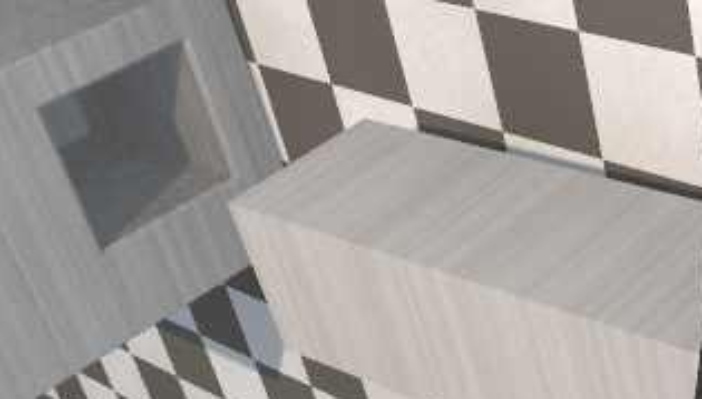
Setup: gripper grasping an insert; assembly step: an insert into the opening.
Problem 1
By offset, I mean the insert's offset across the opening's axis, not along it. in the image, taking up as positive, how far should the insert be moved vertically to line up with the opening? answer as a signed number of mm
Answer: +3 mm

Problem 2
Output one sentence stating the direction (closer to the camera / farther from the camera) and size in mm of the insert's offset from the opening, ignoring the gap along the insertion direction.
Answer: The insert is 1 mm farther from the camera.

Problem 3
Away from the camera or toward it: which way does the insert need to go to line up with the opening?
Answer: toward

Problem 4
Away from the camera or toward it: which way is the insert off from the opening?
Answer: away
